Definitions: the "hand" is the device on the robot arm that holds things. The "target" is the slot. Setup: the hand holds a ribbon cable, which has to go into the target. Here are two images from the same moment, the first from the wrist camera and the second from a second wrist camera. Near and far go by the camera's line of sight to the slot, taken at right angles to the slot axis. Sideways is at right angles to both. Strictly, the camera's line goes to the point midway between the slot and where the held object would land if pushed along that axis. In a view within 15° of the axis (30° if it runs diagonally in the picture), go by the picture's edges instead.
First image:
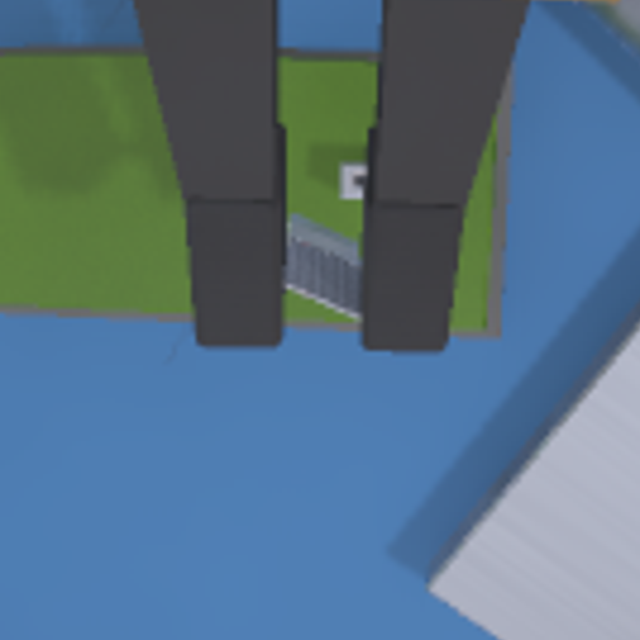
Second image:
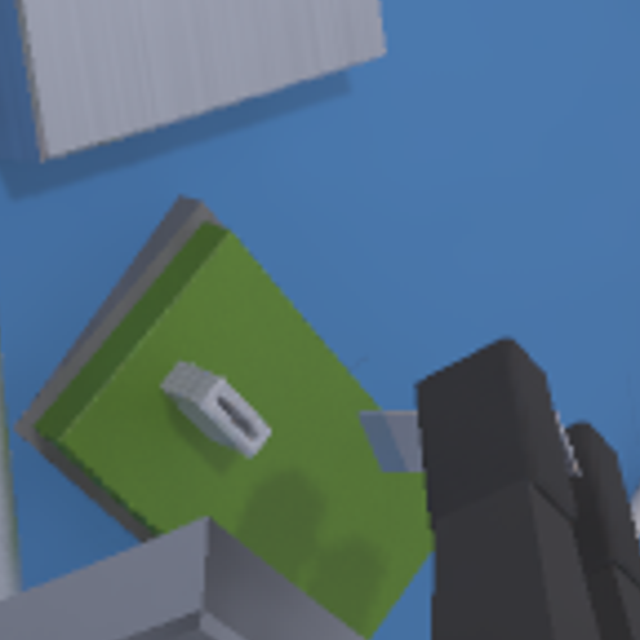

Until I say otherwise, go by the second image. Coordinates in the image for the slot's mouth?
(239, 419)
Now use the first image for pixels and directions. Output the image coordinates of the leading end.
(324, 229)
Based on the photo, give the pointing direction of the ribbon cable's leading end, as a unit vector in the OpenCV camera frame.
[-0.02, -0.39, 0.92]
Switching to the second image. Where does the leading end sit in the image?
(371, 441)
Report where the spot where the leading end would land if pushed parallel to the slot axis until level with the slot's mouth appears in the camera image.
(290, 409)
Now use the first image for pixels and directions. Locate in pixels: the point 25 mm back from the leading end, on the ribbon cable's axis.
(322, 295)
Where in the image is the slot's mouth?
(389, 182)
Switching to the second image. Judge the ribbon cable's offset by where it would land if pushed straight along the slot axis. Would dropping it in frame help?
Yes
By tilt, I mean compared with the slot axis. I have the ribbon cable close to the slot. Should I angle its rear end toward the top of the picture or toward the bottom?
Bottom
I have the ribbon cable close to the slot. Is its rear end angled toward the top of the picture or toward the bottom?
Top
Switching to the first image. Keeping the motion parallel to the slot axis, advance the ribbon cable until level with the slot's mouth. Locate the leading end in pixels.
(340, 226)
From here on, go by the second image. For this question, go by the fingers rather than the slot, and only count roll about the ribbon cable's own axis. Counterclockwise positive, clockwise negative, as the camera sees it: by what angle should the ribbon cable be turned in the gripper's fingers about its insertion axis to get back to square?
24°
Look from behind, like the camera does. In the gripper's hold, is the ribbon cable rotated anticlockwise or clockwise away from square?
It's rotated clockwise by 24 degrees.
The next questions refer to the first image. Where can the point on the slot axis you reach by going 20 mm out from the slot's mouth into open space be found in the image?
(371, 181)
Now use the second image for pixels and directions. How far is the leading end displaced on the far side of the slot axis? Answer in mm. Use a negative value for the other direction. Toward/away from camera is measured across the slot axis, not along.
7.1
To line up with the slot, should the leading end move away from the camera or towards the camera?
Towards
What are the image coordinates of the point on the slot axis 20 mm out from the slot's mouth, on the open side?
(359, 470)
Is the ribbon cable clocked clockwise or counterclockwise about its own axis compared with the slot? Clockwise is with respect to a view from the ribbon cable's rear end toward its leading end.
Clockwise
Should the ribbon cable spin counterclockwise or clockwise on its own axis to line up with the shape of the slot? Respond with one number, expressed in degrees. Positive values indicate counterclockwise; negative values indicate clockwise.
24
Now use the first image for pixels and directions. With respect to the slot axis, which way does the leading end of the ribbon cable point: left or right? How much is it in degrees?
Left, 8°
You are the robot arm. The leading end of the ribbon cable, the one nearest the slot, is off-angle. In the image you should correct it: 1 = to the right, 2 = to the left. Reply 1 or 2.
1
